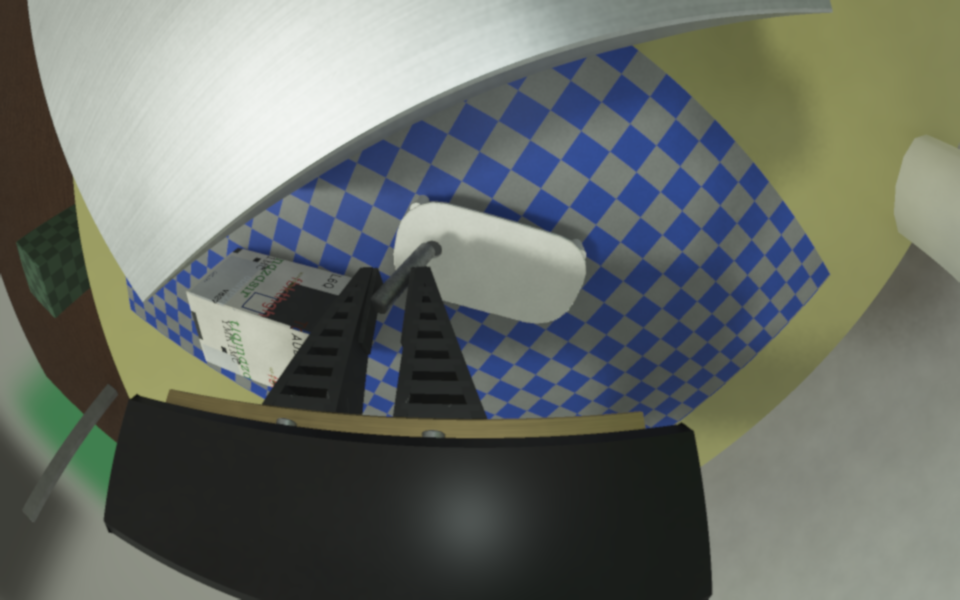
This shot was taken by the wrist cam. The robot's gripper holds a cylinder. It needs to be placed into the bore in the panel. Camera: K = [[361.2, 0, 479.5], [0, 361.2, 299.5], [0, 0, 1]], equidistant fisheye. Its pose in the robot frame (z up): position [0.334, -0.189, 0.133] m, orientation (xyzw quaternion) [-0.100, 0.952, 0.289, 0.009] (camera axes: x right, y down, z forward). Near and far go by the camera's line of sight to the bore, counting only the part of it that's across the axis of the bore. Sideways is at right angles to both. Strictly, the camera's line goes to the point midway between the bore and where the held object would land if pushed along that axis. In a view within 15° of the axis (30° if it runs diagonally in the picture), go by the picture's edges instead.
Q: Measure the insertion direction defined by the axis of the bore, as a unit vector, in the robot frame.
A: [0.00, 0.00, -1.00]
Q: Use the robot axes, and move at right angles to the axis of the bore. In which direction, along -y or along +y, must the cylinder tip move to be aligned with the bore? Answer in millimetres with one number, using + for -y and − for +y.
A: -4.7
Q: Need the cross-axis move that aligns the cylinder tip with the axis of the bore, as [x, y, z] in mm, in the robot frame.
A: [-0.4, 4.7, 0.0]
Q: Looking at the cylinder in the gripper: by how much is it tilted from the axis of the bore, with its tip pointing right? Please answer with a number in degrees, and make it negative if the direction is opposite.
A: 12.9
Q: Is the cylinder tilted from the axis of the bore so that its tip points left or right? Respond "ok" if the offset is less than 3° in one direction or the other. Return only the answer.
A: right
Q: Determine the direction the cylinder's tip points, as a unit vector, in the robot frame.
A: [-0.29, -0.23, -0.93]
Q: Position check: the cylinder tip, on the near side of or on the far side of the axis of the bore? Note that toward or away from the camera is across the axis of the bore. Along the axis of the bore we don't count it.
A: near side
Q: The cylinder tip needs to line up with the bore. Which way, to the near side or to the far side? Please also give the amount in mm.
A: far side, 4.5 mm
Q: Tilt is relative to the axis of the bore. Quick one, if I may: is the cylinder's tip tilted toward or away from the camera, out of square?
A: Toward
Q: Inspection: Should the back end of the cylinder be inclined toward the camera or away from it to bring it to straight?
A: The back end should be inclined 17.6° toward the camera.
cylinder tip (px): (427, 250)
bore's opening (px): (432, 249)
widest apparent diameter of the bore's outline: 19 px
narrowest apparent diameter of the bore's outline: 17 px
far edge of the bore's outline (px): (428, 257)
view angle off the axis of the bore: 27.9°
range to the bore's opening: 13.7 cm
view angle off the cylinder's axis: 47.5°
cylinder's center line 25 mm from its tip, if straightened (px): (409, 288)
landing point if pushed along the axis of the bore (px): (432, 238)
